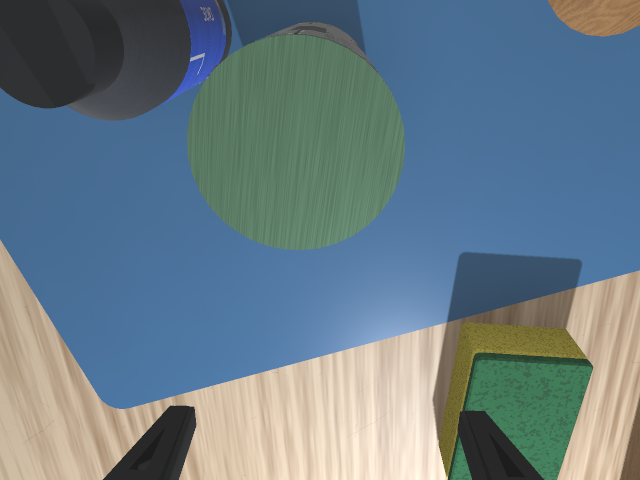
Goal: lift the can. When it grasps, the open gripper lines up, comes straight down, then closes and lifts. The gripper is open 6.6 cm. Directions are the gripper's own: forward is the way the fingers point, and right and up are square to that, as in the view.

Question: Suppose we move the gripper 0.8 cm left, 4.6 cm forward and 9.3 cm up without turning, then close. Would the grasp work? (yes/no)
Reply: no

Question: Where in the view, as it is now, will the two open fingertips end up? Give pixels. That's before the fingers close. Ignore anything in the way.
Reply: [176, 13] and [429, 14]

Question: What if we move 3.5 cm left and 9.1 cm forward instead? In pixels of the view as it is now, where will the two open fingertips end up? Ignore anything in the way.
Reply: [162, 258] and [322, 260]

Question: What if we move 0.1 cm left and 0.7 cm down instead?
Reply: [194, 436] and [451, 440]

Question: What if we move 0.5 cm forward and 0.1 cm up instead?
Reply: [200, 397] and [454, 402]
